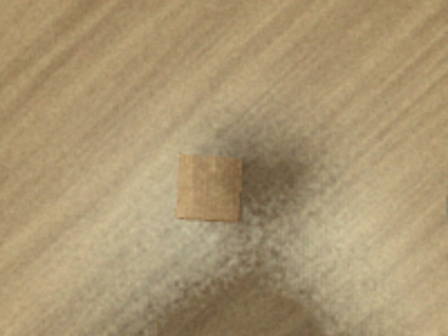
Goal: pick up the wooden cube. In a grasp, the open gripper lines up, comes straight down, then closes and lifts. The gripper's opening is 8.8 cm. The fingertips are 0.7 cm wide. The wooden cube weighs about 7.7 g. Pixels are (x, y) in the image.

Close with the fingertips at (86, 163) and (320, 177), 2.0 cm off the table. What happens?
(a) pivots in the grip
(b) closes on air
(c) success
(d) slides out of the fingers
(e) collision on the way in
c
